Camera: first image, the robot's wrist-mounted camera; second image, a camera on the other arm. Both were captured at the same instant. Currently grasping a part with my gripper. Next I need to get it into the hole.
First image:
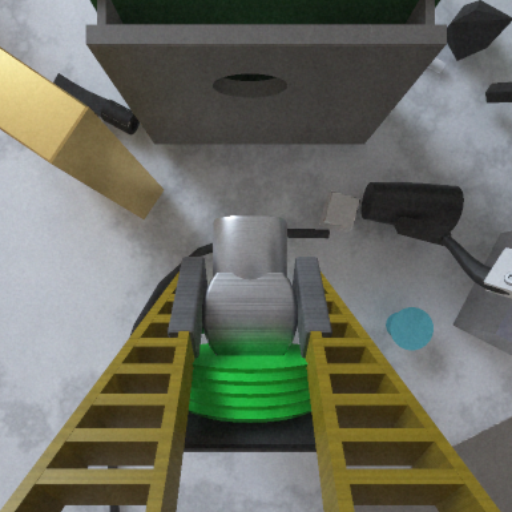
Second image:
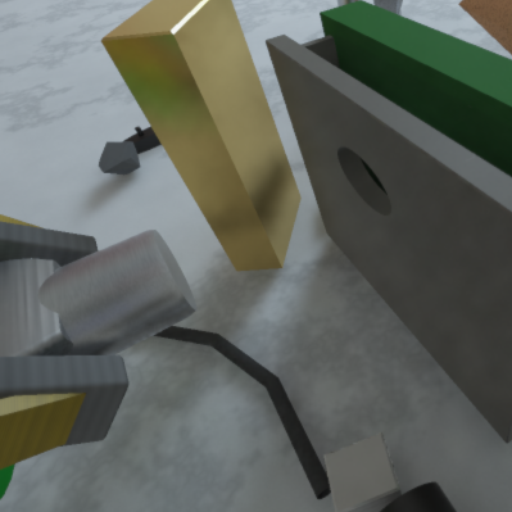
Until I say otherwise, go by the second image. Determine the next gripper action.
It's lined up and straight, so slide it straight in.
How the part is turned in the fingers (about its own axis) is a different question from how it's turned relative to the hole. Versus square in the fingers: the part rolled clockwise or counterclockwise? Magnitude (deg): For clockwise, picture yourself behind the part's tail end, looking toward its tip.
0.0 deg
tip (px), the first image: (250, 219)
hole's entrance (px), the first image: (250, 86)
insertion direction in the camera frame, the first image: [0.00, -1.00, -0.01]
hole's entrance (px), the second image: (362, 180)
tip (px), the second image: (174, 268)
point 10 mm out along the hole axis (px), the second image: (330, 195)
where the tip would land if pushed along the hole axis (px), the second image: (362, 180)
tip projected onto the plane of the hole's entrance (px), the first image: (250, 86)
